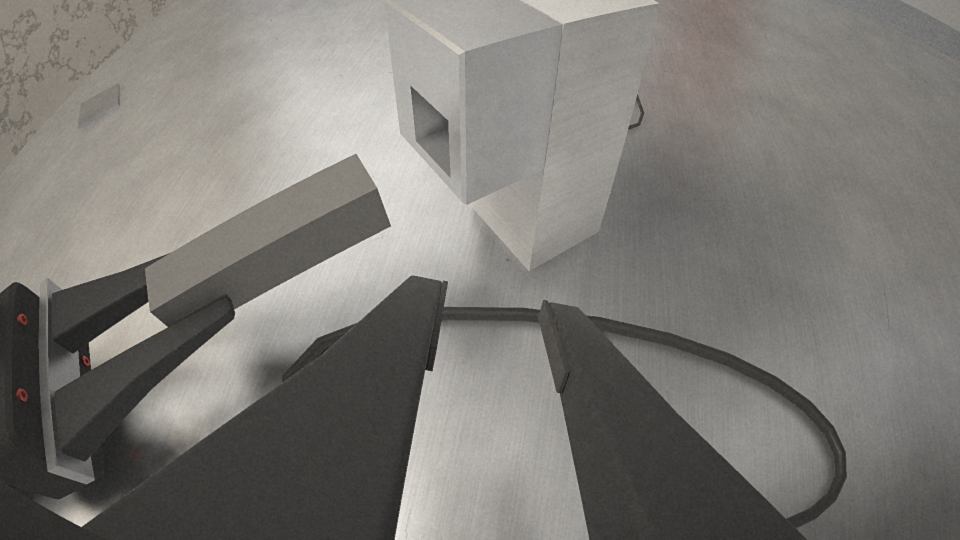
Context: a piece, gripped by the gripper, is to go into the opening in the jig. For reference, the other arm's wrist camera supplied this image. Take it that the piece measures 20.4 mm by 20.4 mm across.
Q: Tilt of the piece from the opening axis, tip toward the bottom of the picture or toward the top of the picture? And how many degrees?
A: Up, 2 deg

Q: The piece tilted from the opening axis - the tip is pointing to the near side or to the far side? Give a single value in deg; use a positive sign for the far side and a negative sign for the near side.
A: -7

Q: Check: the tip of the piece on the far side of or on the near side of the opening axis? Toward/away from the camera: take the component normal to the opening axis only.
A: Far side

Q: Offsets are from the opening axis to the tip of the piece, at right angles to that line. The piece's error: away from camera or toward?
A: Away from the camera.

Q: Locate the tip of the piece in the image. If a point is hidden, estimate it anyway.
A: (373, 189)

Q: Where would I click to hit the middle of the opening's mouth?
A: (430, 131)

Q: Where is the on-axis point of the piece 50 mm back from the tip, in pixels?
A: (248, 254)

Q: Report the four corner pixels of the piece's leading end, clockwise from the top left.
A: (356, 153), (377, 188), (391, 226), (370, 191)

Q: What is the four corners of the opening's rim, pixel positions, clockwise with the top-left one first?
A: (410, 85), (448, 120), (450, 178), (415, 140)

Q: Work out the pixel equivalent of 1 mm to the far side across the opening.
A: 1.1

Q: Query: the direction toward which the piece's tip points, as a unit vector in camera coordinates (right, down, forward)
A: [0.86, -0.46, 0.21]

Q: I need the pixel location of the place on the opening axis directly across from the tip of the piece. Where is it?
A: (376, 154)

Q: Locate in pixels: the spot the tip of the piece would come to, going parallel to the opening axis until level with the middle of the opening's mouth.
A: (420, 168)
